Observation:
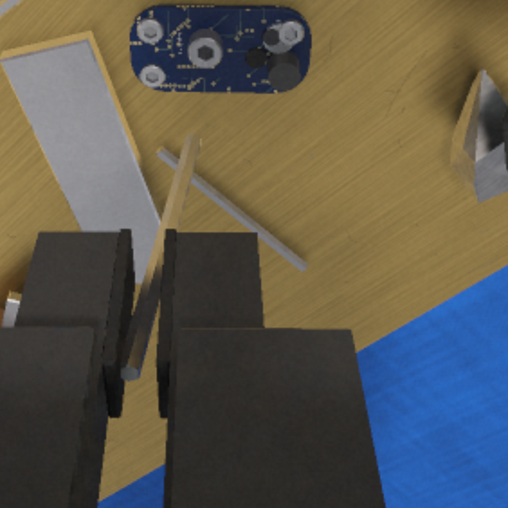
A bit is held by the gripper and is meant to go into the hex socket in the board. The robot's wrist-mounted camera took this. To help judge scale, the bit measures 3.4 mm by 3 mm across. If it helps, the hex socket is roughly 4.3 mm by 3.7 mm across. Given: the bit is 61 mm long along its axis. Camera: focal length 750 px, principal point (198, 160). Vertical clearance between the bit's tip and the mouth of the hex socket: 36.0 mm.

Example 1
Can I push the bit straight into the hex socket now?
No. Swing the bit's tail end 6 deg right and 3 deg farther from the camera, pivoting on its tip. Shift the bit 0.12 cm right. Then guide it straight in.
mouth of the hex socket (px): (205, 54)
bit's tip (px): (193, 139)
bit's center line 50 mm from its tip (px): (144, 314)
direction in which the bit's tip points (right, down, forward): [0.14, -0.54, 0.83]
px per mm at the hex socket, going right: 4.1
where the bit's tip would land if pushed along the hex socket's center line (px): (200, 54)
